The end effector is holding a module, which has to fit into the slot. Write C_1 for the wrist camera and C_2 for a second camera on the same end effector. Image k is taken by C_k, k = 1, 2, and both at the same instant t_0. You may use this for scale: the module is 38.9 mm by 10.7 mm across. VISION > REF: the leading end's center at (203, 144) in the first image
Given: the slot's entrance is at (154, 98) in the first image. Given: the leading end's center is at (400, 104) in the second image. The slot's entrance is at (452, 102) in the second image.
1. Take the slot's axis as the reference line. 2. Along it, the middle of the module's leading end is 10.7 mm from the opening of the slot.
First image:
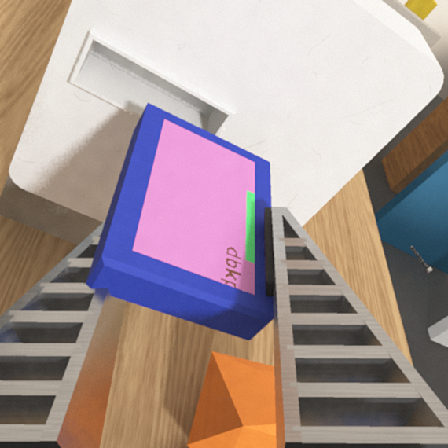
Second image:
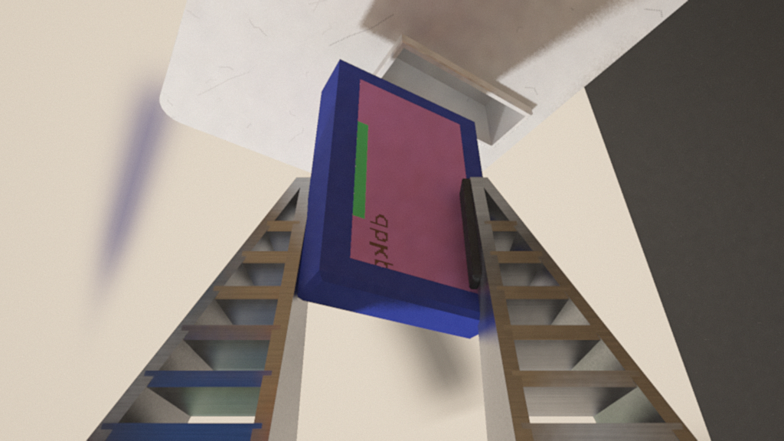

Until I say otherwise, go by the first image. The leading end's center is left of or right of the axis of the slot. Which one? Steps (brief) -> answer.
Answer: Leading end at (203, 144), slot at (154, 98)
Gap along the axis ≈ 10.7 mm
Pushed straight in, it lands at (206, 124)
Its miss has a component of 56.3 px right
Scale that way ≈ 3.38 px/mm
Offset = 56.3 / 3.38 = 16.7 mm
So: Right
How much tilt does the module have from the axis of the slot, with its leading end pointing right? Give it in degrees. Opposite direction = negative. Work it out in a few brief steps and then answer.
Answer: Leading end at (203, 144)
50 mm back along its center line: (186, 278)
If it were straight, that would be at (187, 278)
The difference has a component of 0.3 px left
At about 4.59 px/mm, that's 0.3 / 4.59 = 0.1 mm
Its rear end leans asin(0.1 / 50) = 0° that way
So: 0
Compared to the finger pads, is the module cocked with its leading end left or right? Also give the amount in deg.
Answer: 0 degrees
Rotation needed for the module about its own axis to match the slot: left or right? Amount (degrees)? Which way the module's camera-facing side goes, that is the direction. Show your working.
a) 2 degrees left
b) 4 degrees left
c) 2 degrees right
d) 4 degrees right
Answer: Across its leading end, its midline runs from (144, 116) to (257, 170)
Matched to the slot, that would run from (146, 114) to (256, 172)
So it's rolled about 2° left
So: c
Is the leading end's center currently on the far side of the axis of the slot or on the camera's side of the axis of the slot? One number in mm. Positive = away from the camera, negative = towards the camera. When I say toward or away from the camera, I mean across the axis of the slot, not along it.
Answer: 4.5
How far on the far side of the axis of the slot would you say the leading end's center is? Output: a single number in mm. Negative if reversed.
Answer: 4.5
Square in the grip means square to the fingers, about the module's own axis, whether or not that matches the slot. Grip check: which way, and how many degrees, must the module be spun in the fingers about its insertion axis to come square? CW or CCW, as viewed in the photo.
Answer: CCW 30°
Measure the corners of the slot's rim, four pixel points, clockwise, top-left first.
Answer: (93, 39), (229, 115), (205, 148), (75, 81)
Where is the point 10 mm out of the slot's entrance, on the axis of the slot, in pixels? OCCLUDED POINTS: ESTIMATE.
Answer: (148, 117)
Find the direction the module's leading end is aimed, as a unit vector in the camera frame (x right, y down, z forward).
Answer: [0.00, -0.70, 0.71]
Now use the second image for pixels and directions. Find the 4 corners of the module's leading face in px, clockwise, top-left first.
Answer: (342, 61), (468, 120), (449, 140), (327, 87)
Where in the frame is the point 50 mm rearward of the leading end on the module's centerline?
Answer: (404, 278)
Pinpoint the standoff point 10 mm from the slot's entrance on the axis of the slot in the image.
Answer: (455, 127)
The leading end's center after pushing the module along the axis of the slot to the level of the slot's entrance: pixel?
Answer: (400, 77)
